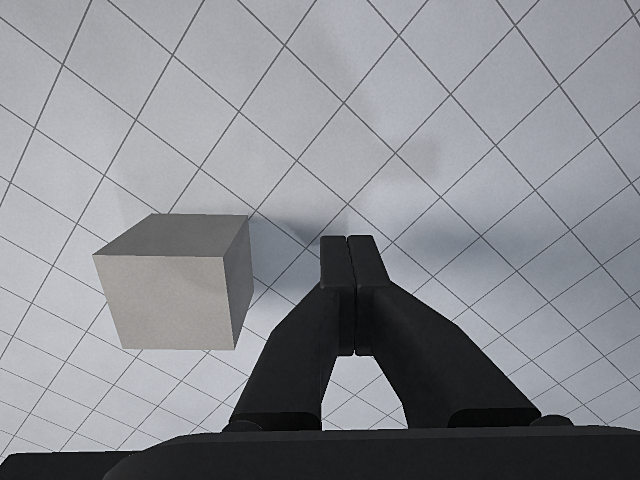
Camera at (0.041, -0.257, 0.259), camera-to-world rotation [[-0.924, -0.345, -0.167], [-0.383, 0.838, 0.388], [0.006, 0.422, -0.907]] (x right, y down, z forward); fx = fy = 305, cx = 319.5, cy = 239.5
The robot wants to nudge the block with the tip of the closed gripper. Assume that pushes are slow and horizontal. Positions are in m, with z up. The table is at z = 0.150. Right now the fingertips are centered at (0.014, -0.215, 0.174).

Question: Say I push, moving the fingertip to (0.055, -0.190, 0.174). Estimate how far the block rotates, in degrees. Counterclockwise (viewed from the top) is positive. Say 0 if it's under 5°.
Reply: 0
